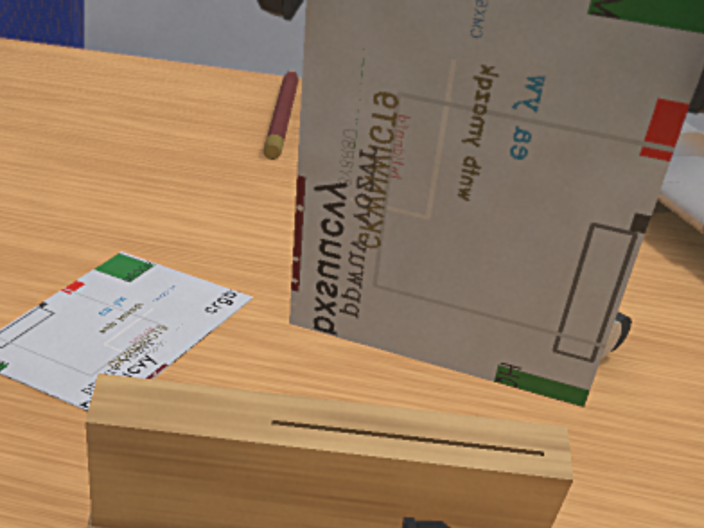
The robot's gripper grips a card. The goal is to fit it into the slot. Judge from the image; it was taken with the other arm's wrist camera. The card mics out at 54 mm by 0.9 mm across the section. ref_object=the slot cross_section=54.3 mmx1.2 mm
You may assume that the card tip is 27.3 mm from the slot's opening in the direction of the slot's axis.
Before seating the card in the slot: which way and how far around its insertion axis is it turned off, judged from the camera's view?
clockwise 17°
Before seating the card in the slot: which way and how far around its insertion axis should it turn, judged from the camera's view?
counterclockwise 17°
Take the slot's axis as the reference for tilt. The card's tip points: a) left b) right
b
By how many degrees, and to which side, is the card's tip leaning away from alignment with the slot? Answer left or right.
3 degrees, right
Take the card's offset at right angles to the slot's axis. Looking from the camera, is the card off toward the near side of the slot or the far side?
Near side
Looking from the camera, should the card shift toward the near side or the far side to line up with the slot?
Far side
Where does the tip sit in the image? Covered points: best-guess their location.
(430, 362)
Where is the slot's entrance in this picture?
(406, 437)
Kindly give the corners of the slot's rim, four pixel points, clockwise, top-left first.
(277, 420), (538, 450), (538, 455), (276, 424)
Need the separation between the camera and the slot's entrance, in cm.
23.1 cm
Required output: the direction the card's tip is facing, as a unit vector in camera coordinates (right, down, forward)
[0.06, 0.66, 0.75]
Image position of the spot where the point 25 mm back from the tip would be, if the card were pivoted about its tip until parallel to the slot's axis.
(459, 254)
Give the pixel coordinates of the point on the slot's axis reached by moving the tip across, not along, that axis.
(432, 340)
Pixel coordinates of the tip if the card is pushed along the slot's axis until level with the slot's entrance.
(404, 459)
